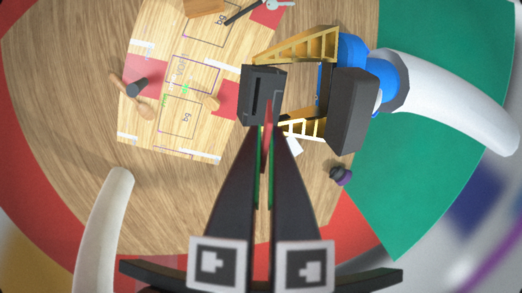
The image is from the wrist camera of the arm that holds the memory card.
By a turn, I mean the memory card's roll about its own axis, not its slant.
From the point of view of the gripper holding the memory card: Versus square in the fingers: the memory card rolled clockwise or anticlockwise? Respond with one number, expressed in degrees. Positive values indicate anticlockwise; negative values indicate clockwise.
-6
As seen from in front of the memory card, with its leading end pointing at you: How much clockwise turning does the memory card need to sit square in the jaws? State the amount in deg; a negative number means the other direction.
+6
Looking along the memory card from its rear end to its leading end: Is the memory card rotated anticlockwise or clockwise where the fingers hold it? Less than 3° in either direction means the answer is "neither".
Clockwise
